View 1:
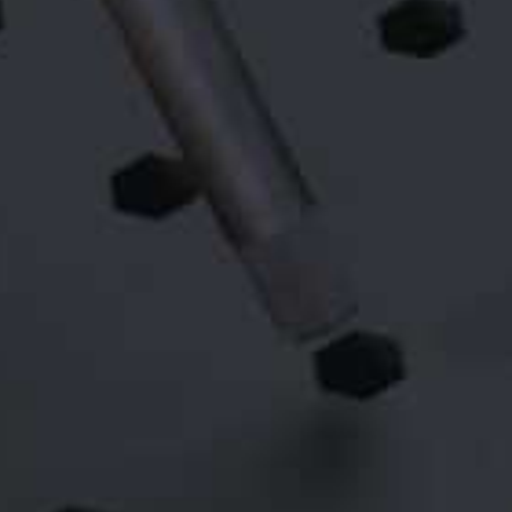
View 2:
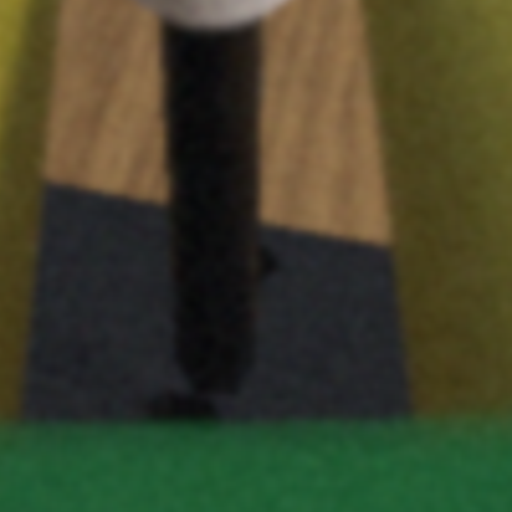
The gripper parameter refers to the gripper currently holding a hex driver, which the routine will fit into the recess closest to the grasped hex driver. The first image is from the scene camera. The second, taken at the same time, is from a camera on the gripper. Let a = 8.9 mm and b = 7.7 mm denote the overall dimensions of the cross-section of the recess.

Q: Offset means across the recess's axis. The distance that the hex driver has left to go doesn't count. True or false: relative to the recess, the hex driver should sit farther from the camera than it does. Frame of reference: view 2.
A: True

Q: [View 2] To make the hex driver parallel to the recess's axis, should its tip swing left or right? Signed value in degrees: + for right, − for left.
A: -3

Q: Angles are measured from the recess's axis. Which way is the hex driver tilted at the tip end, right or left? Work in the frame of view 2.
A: Right

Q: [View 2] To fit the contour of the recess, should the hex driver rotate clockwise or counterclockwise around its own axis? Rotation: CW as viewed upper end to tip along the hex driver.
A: clockwise

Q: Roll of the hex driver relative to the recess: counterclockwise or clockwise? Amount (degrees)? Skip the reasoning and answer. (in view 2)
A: 15 deg counterclockwise

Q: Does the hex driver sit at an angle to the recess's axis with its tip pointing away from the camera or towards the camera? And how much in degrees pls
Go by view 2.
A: 30 deg away

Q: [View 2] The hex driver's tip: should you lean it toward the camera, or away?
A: toward

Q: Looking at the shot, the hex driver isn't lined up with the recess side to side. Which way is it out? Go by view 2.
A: Right

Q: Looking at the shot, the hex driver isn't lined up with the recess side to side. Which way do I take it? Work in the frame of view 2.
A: Left
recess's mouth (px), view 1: (359, 365)
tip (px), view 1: (321, 320)
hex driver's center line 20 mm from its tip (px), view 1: (218, 118)
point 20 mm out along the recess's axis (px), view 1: (335, 201)
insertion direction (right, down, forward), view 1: [0.01, 0.64, 0.77]
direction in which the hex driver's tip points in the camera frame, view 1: [0.38, 0.82, 0.44]
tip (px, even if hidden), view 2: (215, 362)
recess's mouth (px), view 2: (181, 415)
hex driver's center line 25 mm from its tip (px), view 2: (214, 257)
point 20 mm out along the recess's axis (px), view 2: (196, 256)
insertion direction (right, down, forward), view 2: [-0.07, 0.94, 0.34]
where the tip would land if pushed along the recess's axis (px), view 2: (209, 421)
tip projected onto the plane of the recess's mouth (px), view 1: (331, 381)

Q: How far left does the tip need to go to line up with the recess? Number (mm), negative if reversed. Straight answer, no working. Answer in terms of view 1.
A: -3
